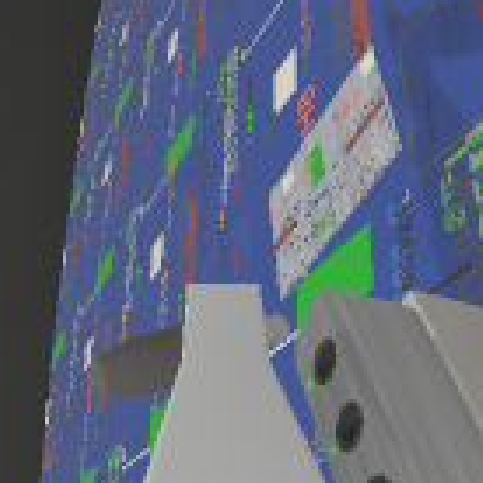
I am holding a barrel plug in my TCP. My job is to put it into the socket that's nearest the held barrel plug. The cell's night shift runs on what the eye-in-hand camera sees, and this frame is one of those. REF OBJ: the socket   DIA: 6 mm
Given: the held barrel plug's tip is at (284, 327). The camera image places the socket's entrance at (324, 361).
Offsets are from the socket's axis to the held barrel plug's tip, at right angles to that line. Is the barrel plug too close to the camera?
Yes.
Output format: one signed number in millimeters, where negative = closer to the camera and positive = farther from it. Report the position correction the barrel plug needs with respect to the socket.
3.0
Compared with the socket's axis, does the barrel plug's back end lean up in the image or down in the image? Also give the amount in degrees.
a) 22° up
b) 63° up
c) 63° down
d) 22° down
d
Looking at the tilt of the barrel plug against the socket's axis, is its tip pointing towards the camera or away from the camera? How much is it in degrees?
Away, 9°
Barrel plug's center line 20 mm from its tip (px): (188, 352)
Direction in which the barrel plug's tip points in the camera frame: [0.86, -0.24, 0.45]
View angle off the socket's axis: 62°
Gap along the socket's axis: 1.11 cm
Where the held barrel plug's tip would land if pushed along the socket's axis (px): (336, 337)
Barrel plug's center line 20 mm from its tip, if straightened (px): (182, 307)
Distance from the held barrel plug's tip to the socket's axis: 0.58 cm
